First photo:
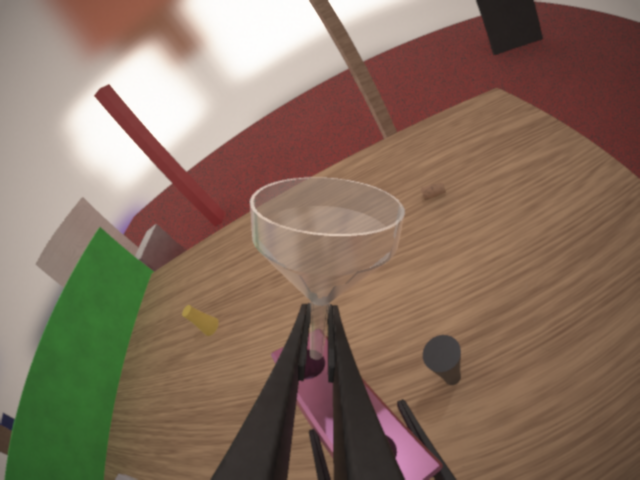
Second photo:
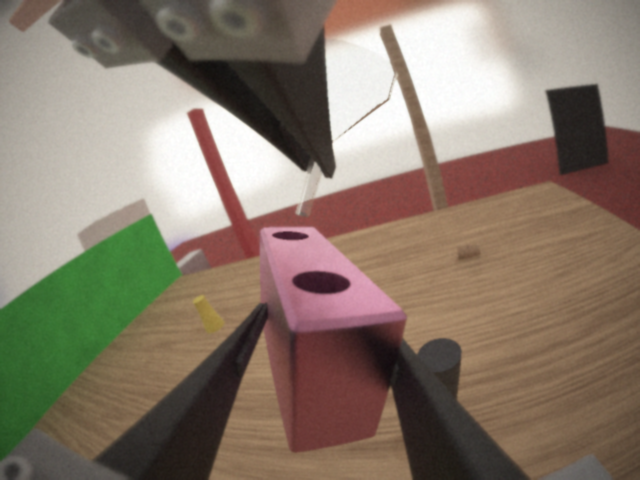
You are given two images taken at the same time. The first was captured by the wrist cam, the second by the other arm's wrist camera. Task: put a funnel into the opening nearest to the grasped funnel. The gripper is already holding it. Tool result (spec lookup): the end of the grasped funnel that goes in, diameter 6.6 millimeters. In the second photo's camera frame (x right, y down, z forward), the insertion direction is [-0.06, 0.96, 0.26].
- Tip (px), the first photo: (316, 354)
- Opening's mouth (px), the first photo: (307, 363)
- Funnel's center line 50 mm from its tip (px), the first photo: (324, 245)
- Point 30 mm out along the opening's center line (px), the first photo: (292, 319)
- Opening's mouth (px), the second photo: (290, 235)
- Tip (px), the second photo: (302, 214)
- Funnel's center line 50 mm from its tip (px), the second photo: (336, 95)
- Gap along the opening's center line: 9.6 mm
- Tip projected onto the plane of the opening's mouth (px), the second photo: (301, 238)
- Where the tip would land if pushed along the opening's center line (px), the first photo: (319, 366)

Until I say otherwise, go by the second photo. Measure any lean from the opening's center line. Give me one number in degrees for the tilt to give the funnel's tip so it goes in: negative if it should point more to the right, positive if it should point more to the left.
-12°

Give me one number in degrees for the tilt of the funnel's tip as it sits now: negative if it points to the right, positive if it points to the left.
+12°

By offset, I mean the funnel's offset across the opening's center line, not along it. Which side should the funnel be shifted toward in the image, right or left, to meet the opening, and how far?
Left, 4.6 mm

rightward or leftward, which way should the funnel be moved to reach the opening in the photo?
leftward

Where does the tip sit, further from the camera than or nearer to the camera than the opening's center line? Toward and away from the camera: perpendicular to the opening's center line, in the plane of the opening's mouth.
Nearer

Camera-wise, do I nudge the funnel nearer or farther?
farther

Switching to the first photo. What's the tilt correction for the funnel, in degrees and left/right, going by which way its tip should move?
12° right

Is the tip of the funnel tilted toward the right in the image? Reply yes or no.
no

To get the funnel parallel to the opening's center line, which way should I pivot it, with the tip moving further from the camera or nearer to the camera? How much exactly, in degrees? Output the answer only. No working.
Further, 1 deg

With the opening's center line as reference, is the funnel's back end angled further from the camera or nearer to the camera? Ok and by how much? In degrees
Further, 1 deg
